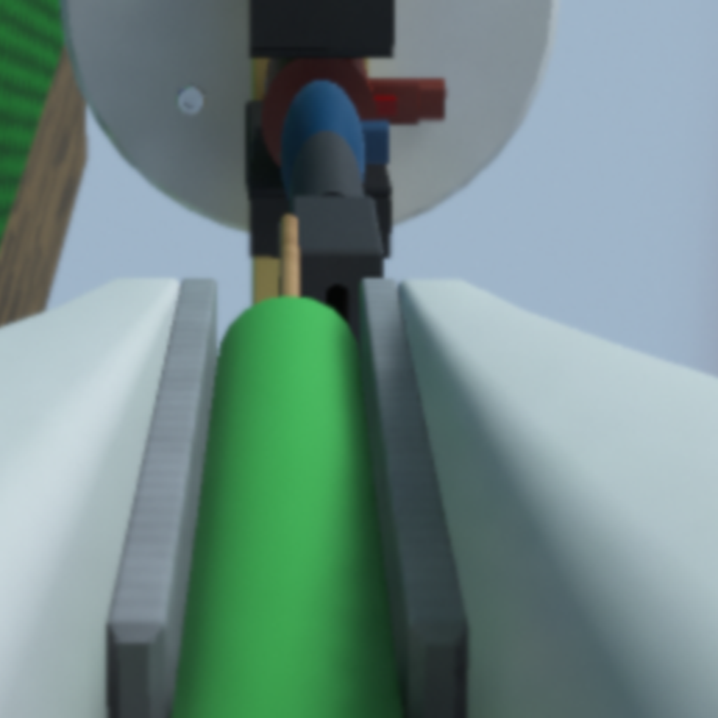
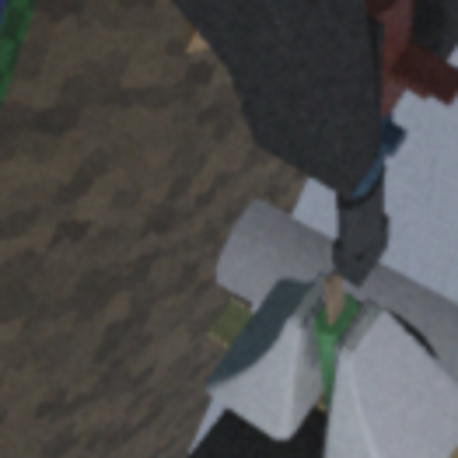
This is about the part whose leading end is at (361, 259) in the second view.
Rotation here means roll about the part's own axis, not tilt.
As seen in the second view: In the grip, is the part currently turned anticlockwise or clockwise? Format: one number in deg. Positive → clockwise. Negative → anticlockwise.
0

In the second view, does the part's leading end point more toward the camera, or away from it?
Away
